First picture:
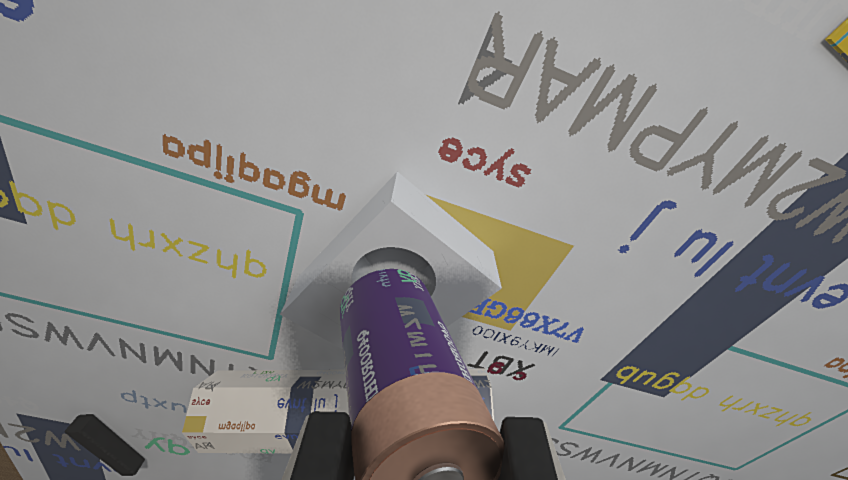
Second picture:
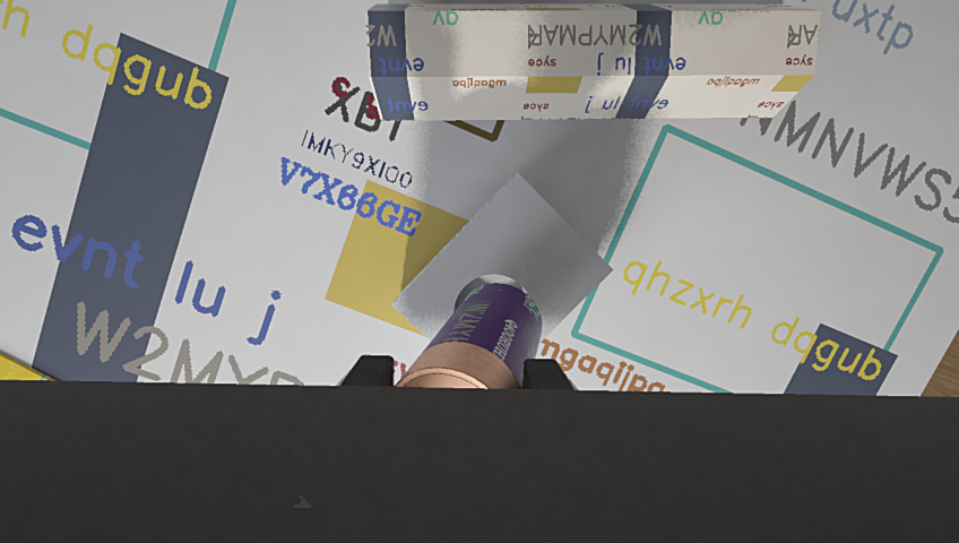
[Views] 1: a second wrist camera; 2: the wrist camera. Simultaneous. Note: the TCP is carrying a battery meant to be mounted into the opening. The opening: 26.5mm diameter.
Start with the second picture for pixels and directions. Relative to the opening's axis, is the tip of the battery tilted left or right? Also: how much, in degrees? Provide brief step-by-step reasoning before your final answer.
Tip at (500, 322)
30 mm back along its center line: (474, 373)
If it were straight, that would be at (511, 357)
The difference has a component of 40.3 px left
At about 4.23 px/mm, that's 40.3 / 4.23 = 9.5 mm
Its back end leans asin(9.5 / 30) = 18° that way, so its tip points right
Final answer: 18 deg right

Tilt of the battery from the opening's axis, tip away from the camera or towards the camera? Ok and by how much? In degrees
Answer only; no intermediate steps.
4 deg towards
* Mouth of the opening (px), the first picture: (394, 281)
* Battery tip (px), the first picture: (385, 307)
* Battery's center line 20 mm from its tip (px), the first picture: (399, 355)
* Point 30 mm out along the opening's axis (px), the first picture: (382, 362)
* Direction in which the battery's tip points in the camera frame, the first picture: [-0.26, -0.41, 0.88]
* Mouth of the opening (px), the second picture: (493, 313)
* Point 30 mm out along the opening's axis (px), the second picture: (501, 342)
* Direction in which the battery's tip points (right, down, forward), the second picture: [0.25, -0.29, 0.92]
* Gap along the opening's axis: 11.5 mm
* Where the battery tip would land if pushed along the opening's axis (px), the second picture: (497, 313)
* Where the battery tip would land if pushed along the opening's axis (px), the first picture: (389, 281)
